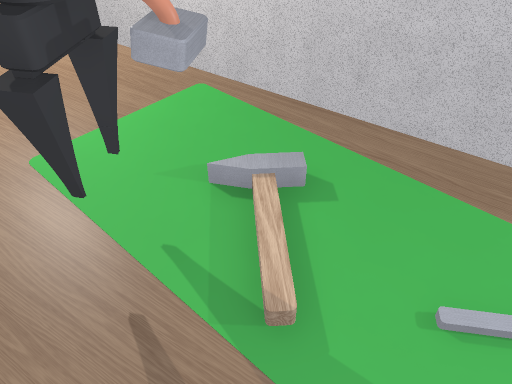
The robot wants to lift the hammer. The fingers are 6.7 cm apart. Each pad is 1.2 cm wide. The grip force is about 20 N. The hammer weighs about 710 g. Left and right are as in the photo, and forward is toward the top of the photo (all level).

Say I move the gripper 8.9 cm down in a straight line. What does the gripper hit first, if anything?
The table
